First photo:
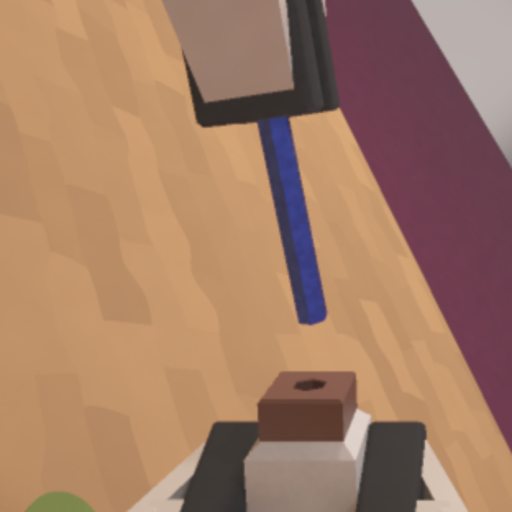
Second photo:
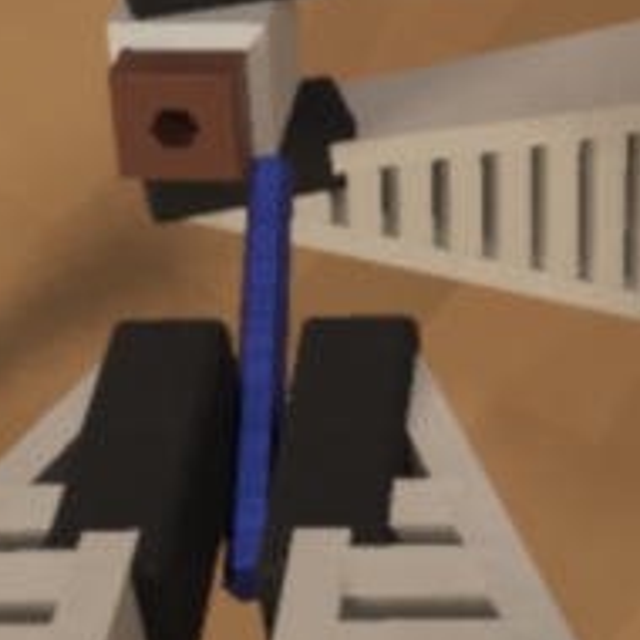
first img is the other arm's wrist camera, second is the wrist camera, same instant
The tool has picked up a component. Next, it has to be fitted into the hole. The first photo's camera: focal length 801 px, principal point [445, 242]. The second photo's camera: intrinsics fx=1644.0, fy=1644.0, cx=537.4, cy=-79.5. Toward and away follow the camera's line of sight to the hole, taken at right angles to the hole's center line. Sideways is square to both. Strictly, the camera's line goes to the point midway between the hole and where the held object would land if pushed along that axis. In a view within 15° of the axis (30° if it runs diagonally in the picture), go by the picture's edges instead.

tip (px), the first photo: [313, 320]
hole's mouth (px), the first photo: [309, 384]
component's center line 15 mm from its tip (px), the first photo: [286, 187]
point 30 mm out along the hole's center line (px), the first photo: [297, 141]
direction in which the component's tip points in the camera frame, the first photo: [0.14, 0.95, 0.29]
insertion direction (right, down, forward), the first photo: [0.01, 0.99, 0.17]
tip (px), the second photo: [271, 169]
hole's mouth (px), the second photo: [175, 130]
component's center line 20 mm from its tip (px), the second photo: [262, 356]
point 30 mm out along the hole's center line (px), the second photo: [76, 355]
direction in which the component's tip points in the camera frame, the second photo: [-0.11, -0.49, 0.86]
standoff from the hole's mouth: 11.0 mm
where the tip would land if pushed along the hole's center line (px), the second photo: [293, 99]
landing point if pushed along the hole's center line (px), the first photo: [317, 415]

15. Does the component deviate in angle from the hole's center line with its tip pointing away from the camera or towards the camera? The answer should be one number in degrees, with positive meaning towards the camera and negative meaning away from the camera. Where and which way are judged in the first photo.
-6

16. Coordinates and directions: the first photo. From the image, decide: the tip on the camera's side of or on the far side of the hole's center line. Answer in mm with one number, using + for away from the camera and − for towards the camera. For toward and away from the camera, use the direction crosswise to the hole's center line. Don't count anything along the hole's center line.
-10.5

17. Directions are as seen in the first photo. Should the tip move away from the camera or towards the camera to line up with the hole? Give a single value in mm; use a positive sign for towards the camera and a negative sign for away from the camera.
-10.5

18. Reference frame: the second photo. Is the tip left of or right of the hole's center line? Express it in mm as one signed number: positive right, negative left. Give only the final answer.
8.2

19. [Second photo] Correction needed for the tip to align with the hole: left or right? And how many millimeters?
left, 8.2 mm
